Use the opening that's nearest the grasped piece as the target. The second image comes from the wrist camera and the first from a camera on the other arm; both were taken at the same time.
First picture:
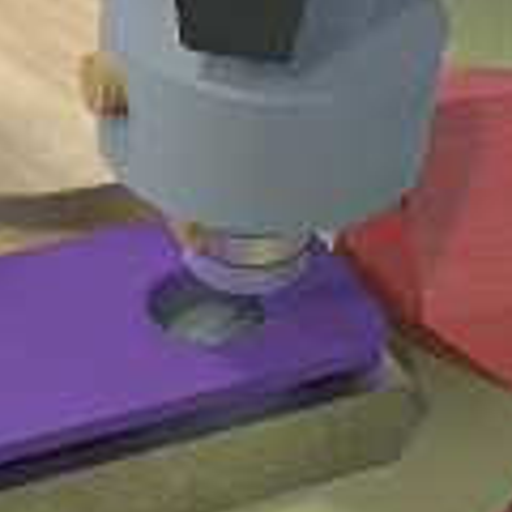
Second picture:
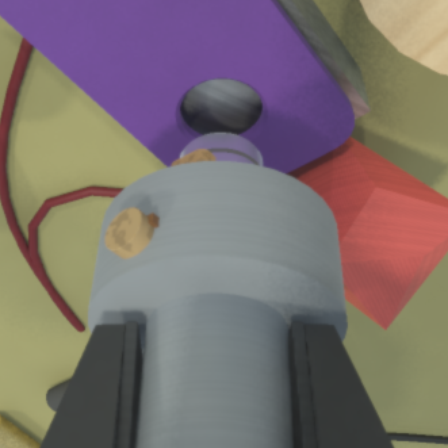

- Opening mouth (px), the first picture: (209, 301)
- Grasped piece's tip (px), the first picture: (244, 258)
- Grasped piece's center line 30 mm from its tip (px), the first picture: (264, 92)
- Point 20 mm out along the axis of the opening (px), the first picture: (214, 195)
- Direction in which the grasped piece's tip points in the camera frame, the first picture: [-0.05, 0.69, 0.72]
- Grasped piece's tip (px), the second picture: (220, 161)
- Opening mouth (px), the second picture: (221, 116)
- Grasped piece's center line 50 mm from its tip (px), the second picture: (216, 362)
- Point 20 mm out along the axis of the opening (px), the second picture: (223, 177)
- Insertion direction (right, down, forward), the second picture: [0.00, -0.77, 0.64]
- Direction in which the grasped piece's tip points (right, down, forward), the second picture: [0.04, -0.80, 0.60]
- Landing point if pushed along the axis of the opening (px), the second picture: (220, 133)
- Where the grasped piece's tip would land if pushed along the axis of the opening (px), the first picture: (241, 307)

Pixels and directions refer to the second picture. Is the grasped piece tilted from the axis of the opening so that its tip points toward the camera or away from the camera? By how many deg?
Toward, 3 deg

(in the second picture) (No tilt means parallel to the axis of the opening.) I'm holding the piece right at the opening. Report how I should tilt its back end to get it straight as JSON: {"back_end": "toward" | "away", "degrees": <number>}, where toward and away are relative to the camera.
{"back_end": "toward", "degrees": 3}

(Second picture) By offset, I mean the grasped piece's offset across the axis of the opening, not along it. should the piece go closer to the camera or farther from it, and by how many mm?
closer to the camera, 5.3 mm

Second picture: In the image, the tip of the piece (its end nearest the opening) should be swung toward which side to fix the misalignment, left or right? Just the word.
left

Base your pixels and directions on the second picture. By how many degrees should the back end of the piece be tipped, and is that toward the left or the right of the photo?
2°, toward the right.

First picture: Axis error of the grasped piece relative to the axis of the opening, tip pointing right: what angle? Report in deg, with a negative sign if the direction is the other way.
-2
